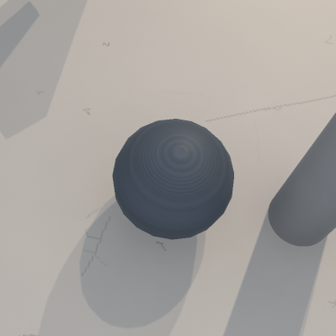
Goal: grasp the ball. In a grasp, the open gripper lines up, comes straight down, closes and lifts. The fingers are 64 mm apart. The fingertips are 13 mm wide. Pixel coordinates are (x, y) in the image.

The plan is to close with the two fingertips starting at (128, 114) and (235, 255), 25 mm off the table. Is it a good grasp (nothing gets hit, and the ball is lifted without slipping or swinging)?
Yes.
